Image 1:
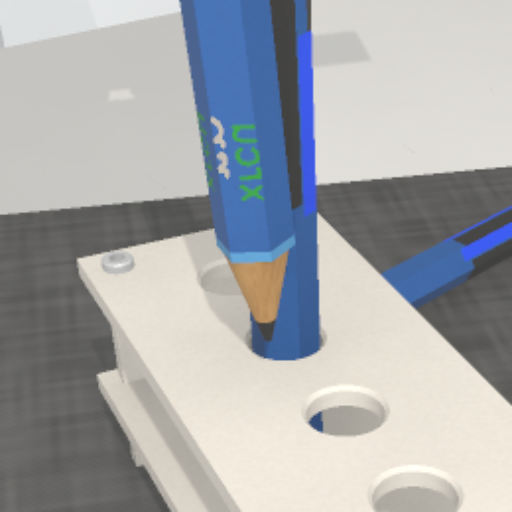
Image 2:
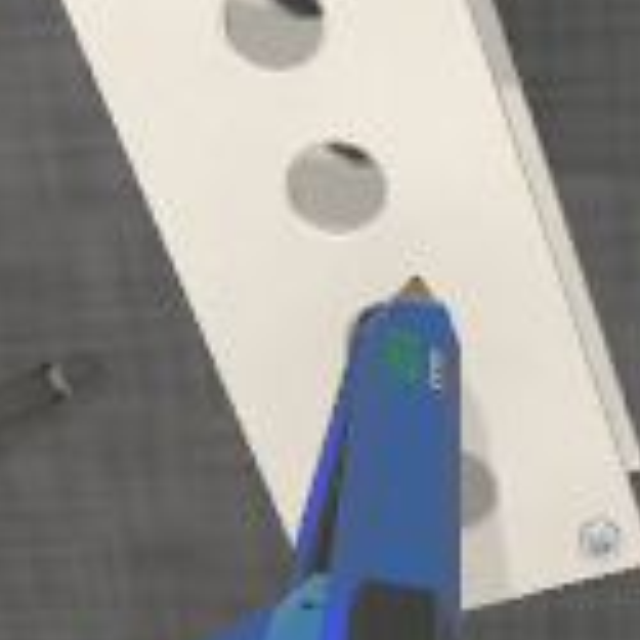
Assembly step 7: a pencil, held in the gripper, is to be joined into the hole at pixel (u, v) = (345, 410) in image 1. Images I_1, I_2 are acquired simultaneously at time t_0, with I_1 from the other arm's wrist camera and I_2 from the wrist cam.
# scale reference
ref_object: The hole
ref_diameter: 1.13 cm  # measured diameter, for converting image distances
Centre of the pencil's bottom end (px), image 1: [268, 339]
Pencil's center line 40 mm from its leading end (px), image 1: [231, 52]
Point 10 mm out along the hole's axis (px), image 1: [344, 349]
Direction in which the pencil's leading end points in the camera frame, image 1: [0.05, 0.74, 0.67]
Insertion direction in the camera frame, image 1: [-0.01, 0.74, 0.67]
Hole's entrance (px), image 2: [336, 191]
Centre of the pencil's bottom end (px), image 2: [415, 279]
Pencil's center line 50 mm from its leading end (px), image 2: [398, 522]
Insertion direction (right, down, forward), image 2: [0.03, -0.34, 0.94]
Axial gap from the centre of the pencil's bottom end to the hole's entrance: 7.8 mm
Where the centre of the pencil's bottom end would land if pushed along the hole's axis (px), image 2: [421, 253]
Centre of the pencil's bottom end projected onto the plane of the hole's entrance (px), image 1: [271, 385]
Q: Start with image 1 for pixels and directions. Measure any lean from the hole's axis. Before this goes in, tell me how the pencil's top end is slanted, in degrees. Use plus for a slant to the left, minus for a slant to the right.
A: +3°
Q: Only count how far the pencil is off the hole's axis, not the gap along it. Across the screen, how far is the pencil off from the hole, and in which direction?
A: 10.5 mm to the left
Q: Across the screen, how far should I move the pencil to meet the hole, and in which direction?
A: 10.5 mm to the right
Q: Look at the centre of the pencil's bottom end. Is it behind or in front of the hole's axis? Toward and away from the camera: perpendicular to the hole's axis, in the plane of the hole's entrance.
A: Behind
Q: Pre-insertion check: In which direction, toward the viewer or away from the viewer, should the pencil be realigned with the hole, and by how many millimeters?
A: Toward the viewer, 6.7 mm
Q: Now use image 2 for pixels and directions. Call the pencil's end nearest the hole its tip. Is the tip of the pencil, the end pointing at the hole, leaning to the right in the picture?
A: No
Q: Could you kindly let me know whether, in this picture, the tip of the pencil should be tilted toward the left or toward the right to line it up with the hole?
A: The tip should be tilted toward the right.
